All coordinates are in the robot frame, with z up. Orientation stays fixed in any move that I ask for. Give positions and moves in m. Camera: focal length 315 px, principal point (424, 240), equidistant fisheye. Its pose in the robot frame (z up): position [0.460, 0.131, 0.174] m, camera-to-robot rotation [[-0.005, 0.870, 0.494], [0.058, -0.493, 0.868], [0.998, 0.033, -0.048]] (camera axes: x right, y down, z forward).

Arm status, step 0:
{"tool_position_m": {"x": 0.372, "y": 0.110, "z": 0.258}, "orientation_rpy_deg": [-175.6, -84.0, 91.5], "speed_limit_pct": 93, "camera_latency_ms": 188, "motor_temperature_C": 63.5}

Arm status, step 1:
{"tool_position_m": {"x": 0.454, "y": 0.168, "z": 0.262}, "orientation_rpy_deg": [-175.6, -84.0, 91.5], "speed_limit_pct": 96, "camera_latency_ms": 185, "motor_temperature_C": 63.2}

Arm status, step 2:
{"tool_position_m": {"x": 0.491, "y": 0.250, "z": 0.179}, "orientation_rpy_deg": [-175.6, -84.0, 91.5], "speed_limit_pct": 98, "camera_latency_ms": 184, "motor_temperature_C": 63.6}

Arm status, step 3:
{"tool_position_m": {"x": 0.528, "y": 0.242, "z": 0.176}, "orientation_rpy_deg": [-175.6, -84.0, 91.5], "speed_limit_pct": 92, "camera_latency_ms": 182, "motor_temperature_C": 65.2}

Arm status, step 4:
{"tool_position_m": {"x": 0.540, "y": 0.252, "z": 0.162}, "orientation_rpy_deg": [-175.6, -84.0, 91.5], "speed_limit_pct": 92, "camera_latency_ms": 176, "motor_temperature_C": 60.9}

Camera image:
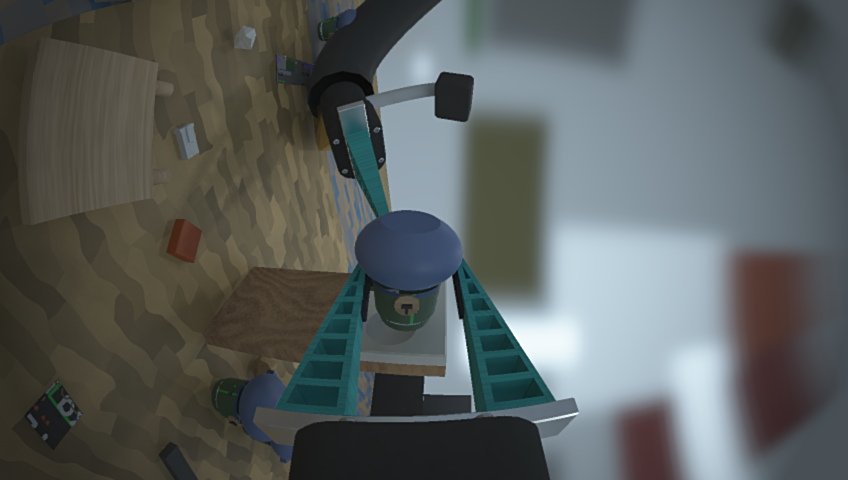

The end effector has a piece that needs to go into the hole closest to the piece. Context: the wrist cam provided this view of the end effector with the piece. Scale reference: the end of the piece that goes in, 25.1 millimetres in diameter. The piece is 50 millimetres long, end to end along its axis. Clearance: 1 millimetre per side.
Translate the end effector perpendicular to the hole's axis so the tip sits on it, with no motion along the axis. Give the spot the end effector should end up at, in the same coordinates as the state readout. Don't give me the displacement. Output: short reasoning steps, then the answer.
Now at {"x": 0.540, "y": 0.252, "z": 0.162}
Move by {"x": 0.000, "y": 0.004, "z": -0.008}
x: 0.540 + 0.000 = 0.540
y: 0.252 + 0.004 = 0.256
z: 0.162 - 0.008 = 0.154
Answer: {"x": 0.540, "y": 0.256, "z": 0.154}
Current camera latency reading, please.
176 ms
